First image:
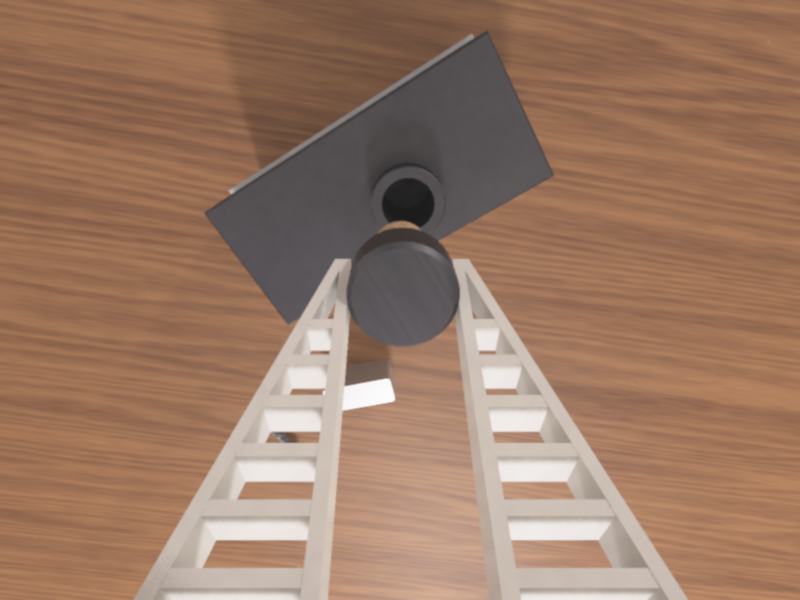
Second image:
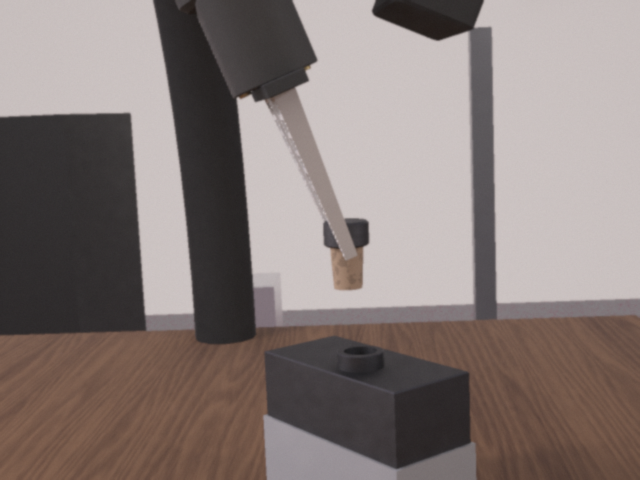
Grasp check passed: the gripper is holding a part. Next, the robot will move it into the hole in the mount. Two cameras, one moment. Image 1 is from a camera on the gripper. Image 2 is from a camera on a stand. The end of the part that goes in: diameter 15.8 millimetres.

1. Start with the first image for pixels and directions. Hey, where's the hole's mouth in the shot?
(408, 204)
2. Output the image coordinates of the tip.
(400, 248)
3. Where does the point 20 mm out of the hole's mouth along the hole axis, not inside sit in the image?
(410, 220)
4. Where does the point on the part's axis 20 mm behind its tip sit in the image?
(401, 275)
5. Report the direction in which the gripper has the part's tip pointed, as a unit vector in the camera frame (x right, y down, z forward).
[0.00, -0.39, 0.92]
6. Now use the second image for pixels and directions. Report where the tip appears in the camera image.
(348, 287)
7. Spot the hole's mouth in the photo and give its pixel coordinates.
(360, 350)
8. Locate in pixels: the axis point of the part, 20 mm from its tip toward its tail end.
(346, 246)
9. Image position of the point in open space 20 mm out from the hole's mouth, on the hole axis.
(358, 310)
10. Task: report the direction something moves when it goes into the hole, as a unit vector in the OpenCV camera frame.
[0.04, 0.99, 0.14]
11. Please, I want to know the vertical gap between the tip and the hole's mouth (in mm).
31 mm
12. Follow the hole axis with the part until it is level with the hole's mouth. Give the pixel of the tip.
(350, 349)
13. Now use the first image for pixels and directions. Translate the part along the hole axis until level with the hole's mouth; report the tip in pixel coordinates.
(398, 218)
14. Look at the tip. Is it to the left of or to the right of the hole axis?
Left
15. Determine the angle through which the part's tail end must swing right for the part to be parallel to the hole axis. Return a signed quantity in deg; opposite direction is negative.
0.0
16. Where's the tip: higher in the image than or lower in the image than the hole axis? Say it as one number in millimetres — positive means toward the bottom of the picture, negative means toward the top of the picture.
4
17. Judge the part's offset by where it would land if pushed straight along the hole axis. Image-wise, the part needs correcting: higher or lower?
Higher
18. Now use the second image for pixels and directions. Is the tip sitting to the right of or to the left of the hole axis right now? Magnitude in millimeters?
Left, 5 mm
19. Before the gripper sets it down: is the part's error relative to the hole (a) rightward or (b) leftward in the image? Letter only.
b
